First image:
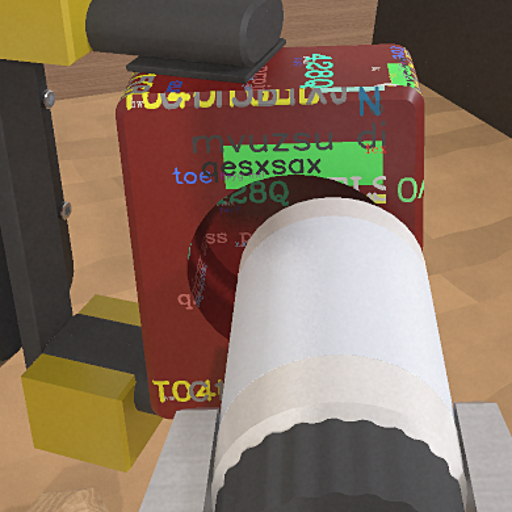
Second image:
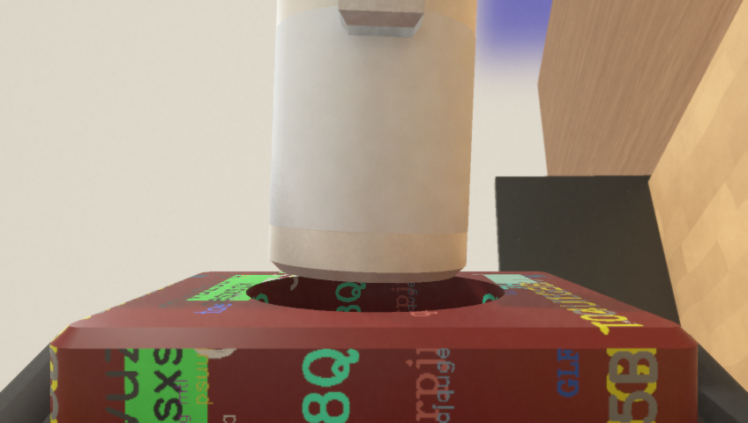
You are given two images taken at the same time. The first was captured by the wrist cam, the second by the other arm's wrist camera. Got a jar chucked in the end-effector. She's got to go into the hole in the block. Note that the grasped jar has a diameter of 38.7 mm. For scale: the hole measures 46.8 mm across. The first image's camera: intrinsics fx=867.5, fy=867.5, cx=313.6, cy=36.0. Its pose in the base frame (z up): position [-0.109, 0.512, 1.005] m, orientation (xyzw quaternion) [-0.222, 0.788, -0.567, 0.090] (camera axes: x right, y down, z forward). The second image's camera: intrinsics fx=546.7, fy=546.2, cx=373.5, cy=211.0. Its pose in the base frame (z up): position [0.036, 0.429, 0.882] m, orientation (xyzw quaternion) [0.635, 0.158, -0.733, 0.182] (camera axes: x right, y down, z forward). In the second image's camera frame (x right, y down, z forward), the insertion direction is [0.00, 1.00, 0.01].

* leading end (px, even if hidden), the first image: [332, 271]
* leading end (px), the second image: [367, 269]
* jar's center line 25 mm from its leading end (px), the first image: [334, 357]
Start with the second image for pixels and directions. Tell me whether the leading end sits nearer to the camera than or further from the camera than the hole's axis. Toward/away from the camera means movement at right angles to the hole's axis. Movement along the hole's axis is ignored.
further
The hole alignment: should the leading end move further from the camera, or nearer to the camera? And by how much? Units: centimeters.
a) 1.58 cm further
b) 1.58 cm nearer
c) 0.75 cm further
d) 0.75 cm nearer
d
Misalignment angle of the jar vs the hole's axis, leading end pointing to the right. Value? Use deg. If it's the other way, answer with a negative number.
-2
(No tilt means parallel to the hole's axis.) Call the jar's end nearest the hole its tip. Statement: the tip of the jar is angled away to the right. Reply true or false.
false
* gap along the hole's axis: 0.24 cm
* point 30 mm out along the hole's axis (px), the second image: [375, 125]
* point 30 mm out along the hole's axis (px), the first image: [294, 371]
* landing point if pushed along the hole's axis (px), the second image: [367, 282]
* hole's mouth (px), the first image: [297, 271]
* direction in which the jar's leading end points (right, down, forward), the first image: [0.00, -0.38, 0.92]
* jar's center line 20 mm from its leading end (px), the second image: [370, 168]
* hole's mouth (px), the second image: [375, 287]
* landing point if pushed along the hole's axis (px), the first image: [332, 264]
